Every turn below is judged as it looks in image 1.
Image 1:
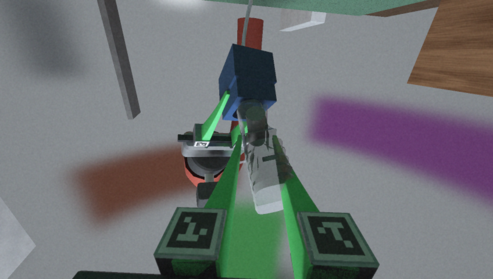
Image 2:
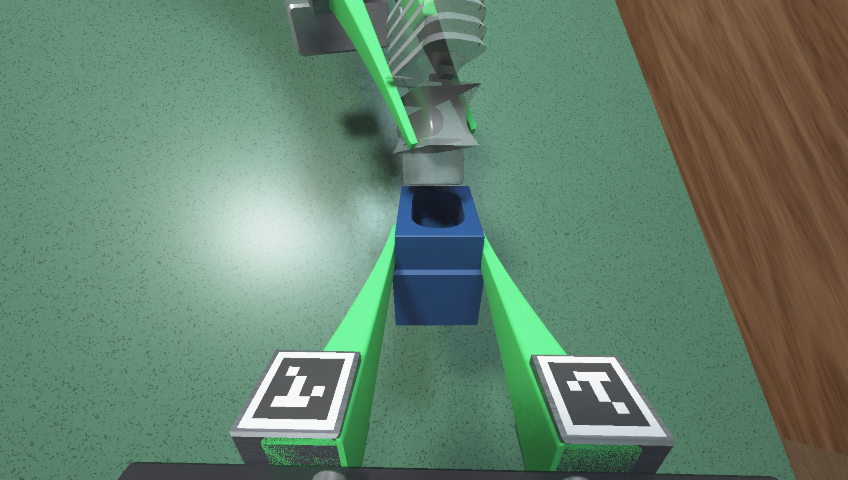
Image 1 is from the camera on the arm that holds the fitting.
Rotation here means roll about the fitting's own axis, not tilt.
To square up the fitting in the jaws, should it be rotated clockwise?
Yes
